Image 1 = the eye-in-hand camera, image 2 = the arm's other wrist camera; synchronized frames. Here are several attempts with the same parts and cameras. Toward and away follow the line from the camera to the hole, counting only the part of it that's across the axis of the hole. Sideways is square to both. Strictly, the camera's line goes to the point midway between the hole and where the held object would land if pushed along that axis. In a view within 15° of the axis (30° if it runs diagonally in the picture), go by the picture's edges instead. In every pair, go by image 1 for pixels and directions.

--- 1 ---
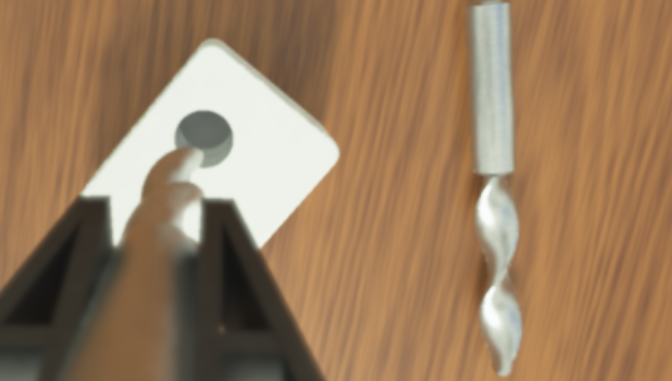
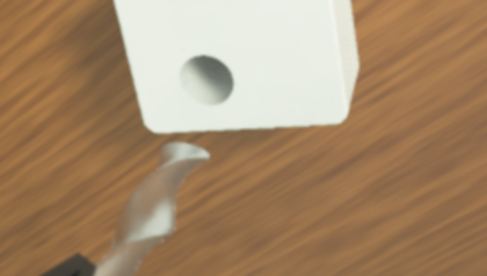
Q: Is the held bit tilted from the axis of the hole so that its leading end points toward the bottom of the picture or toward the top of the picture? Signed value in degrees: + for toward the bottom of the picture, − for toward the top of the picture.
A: 0.2
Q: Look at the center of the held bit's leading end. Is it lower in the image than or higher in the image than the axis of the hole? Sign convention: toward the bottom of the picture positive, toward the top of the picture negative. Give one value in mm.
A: 0.1
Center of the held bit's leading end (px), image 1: [179, 167]

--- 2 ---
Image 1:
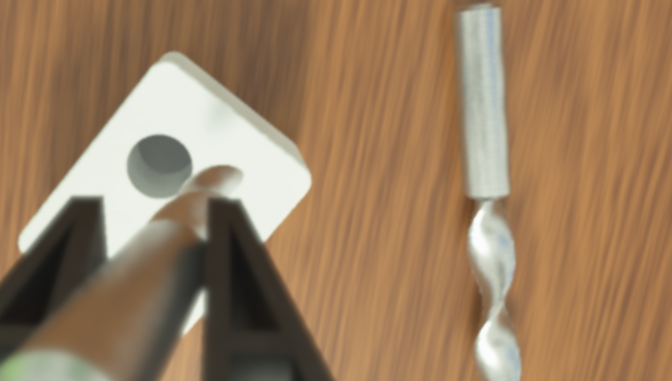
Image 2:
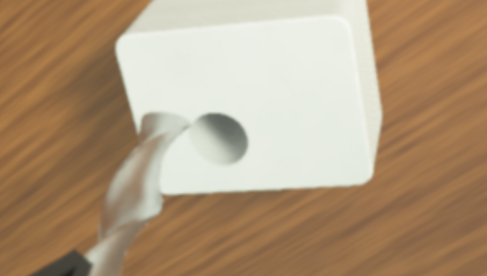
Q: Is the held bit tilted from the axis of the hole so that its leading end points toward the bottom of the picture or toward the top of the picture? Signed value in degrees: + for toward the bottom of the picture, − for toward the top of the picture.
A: 4.1
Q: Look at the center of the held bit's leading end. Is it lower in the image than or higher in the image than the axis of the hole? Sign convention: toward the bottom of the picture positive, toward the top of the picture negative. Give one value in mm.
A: 1.4
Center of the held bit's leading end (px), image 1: [220, 186]

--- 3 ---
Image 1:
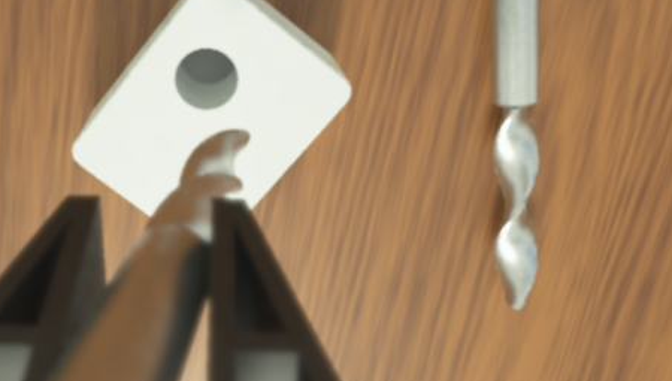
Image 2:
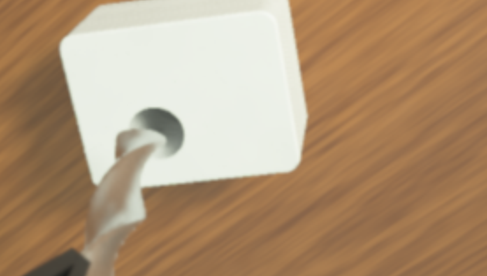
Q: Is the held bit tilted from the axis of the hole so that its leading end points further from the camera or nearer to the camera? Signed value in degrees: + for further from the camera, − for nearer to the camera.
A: 3.1
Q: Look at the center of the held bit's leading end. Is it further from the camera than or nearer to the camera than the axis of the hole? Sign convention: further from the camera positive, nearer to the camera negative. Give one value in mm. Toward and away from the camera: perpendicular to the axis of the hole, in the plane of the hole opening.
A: 7.7
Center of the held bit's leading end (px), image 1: [226, 147]

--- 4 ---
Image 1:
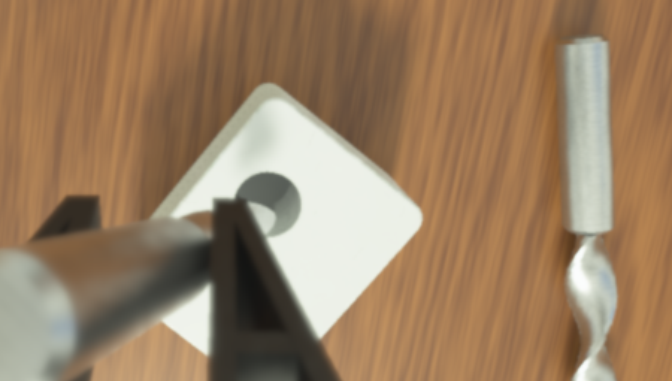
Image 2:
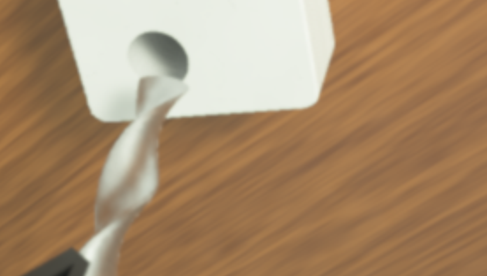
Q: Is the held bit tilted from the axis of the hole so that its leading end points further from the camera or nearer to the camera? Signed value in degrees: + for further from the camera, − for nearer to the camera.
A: 15.0
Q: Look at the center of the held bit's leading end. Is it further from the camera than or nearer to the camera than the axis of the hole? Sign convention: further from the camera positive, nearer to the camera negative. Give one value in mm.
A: 1.6
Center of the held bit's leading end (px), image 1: [251, 229]

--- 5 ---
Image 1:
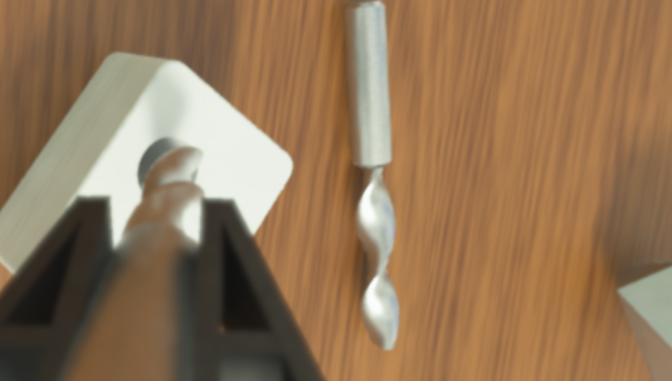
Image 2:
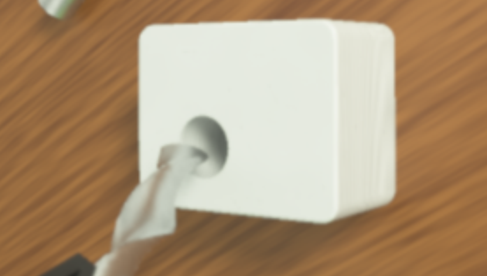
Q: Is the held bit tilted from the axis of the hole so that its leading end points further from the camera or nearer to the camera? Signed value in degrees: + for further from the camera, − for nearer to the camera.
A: 29.9
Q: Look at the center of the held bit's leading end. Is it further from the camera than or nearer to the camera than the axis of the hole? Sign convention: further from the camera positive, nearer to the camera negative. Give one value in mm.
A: -0.8
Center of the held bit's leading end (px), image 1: [180, 166]
